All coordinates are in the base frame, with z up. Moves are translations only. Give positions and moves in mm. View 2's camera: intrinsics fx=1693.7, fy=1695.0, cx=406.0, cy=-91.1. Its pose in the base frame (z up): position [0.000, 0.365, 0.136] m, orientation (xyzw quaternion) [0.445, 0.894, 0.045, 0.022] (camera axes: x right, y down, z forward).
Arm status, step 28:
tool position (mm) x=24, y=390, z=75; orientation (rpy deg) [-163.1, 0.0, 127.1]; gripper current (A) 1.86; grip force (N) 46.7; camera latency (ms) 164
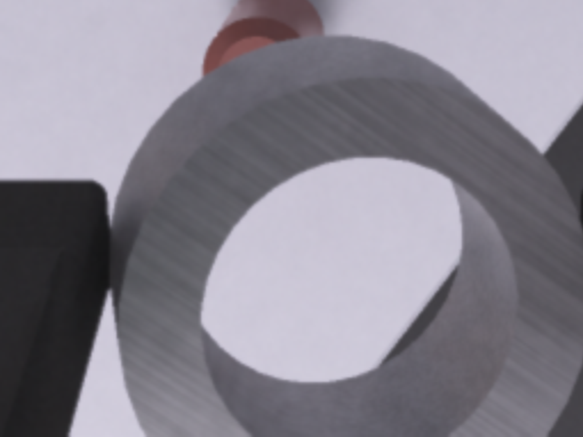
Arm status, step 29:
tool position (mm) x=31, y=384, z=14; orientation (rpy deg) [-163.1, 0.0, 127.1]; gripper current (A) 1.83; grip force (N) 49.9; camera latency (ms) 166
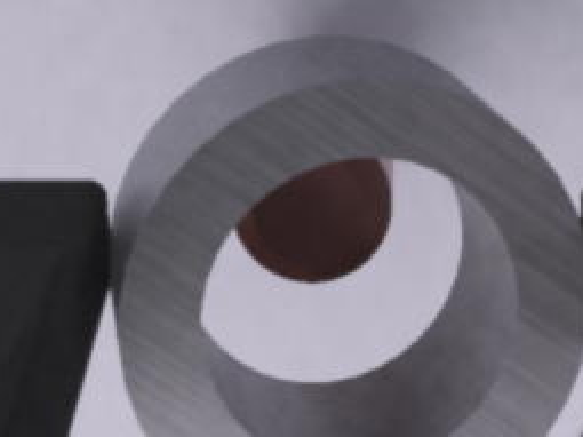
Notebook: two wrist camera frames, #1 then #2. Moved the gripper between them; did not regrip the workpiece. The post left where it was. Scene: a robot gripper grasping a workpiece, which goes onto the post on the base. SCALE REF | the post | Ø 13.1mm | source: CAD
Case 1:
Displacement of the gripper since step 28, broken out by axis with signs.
x=7, y=-6, z=-61
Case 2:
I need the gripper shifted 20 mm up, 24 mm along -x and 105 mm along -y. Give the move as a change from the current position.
x=-24, y=-105, z=20
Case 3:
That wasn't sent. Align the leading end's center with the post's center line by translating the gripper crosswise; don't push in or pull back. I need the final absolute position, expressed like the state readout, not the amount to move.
x=30, y=382, z=14
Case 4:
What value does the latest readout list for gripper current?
1.83 A
